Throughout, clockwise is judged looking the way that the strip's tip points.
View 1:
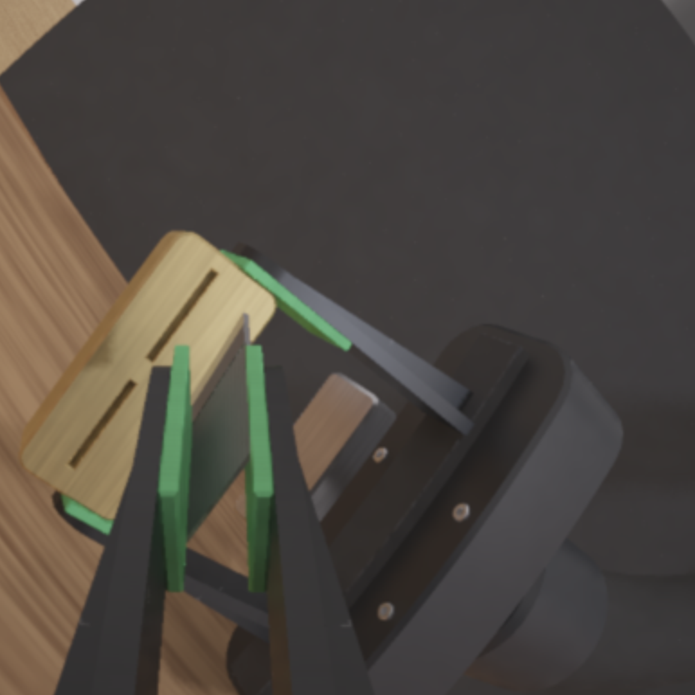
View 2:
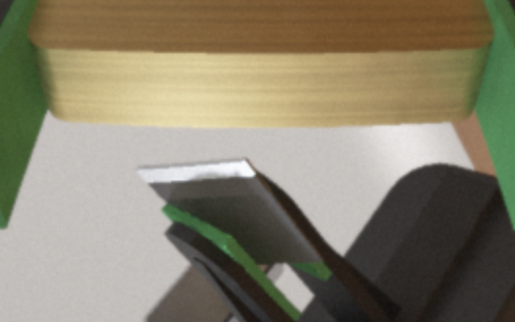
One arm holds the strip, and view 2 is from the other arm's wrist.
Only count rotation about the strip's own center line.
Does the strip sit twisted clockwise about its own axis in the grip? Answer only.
Yes
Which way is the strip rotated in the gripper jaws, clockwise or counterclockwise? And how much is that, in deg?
Clockwise, 28°
